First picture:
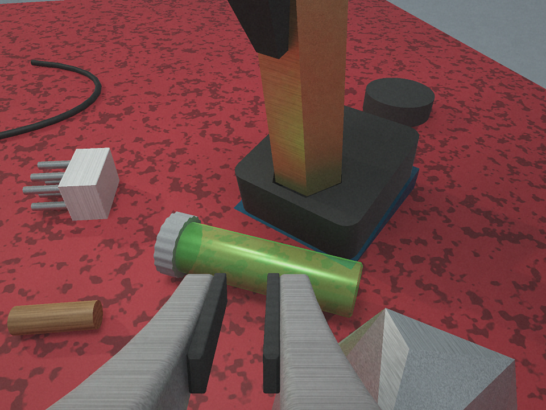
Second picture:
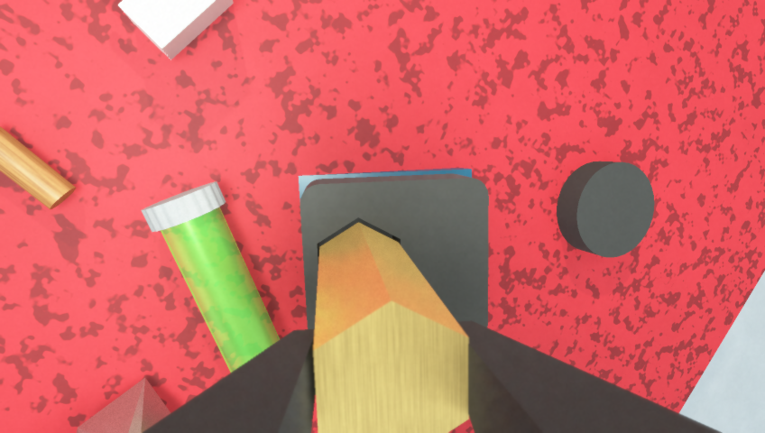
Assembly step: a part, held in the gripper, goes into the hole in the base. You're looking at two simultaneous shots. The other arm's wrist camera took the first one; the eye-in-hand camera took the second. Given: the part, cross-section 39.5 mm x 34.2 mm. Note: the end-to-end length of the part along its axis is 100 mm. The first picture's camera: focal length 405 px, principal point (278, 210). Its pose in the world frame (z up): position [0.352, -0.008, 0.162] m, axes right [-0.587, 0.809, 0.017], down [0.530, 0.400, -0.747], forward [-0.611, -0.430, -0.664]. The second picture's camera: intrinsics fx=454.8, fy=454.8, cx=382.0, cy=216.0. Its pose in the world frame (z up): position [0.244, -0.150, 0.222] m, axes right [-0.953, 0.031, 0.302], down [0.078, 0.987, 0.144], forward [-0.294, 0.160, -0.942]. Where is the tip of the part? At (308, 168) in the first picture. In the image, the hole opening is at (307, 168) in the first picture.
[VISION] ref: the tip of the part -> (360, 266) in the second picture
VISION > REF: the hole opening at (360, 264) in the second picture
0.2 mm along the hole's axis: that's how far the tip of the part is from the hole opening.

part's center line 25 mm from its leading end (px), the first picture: (307, 132)
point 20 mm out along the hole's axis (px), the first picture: (306, 140)
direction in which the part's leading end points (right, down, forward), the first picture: [0.09, 0.64, 0.77]
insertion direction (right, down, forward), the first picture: [0.09, 0.63, 0.77]
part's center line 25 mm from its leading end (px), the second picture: (365, 283)
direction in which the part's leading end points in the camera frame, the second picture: [-0.12, -0.16, 0.98]
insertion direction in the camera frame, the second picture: [-0.12, -0.16, 0.98]
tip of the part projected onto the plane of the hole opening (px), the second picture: (360, 266)
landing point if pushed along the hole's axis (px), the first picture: (308, 169)
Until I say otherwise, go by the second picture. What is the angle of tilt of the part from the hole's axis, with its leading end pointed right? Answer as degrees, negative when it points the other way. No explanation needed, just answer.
-0.2
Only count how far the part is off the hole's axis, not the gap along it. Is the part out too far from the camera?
Yes
